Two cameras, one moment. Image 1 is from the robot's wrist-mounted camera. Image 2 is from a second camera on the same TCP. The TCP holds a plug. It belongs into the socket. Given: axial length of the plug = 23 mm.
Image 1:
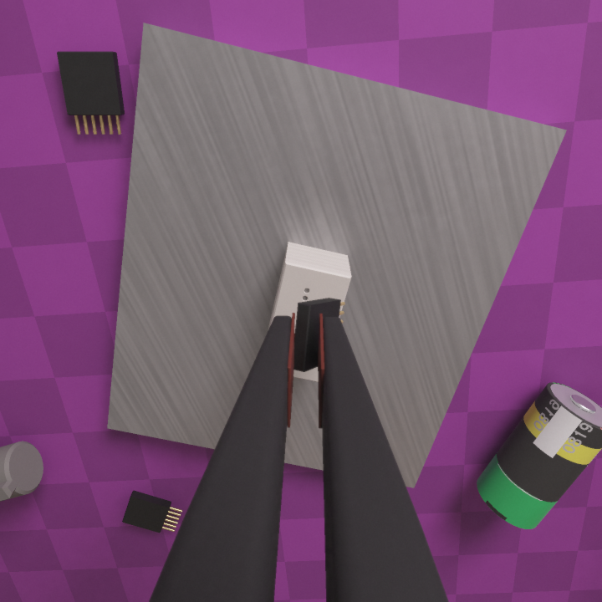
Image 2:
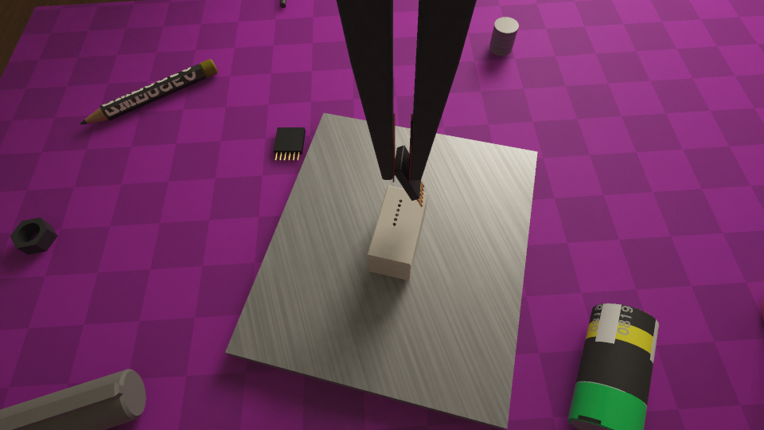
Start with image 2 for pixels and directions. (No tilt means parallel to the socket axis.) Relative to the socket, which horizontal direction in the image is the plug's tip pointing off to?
Right

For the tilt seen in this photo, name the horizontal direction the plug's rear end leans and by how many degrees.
Left, 29°

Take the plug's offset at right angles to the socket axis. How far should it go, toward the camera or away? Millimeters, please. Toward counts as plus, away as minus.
+1.8 mm

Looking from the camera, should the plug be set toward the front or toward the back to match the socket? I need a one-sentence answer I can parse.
It should be set toward the front.

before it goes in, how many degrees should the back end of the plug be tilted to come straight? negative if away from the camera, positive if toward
+18°

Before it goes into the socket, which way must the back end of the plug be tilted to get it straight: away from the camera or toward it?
The back end must be tilted 18° toward the camera.

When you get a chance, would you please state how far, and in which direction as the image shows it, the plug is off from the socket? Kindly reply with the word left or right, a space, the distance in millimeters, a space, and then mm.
right 10.9 mm

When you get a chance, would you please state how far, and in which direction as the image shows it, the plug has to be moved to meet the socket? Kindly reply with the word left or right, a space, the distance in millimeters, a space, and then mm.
left 10.9 mm

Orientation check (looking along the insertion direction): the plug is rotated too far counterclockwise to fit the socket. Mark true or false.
True

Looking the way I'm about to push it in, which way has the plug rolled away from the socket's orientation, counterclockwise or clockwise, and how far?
Counterclockwise, 12°.

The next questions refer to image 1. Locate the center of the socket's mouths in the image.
[302, 309]

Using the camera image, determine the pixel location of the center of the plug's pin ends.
[340, 326]

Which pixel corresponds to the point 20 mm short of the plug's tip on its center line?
[306, 336]

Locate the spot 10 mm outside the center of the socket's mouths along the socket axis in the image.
[301, 324]

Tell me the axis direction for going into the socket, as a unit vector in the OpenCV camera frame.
[0.02, -0.41, 0.91]

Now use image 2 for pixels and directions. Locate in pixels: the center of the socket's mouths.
[397, 212]

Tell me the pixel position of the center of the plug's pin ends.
[422, 196]

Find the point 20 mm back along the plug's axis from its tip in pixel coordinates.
[401, 163]

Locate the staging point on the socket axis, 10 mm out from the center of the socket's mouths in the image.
[397, 201]

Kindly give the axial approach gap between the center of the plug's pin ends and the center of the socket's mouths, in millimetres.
12.8 mm

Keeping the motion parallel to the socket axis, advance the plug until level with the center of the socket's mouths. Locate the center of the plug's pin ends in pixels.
[421, 210]

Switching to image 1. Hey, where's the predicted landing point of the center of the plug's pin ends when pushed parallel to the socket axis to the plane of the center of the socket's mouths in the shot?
[338, 306]
